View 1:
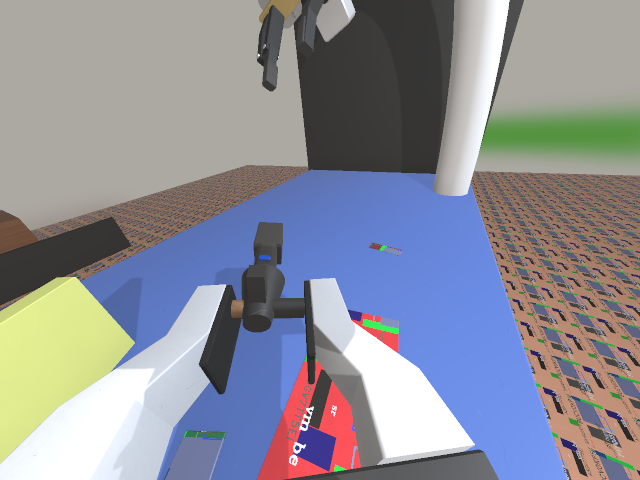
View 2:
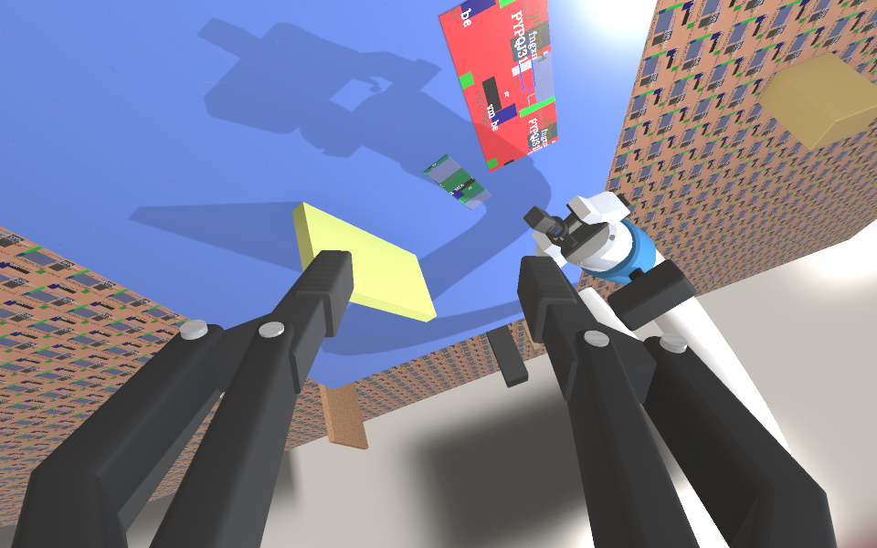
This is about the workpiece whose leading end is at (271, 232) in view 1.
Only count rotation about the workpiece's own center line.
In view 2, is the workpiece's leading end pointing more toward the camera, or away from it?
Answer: Toward
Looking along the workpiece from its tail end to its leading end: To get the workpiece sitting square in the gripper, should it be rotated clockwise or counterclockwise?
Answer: Counterclockwise
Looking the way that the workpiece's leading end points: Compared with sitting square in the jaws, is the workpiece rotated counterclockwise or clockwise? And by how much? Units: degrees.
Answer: Clockwise, 5 deg
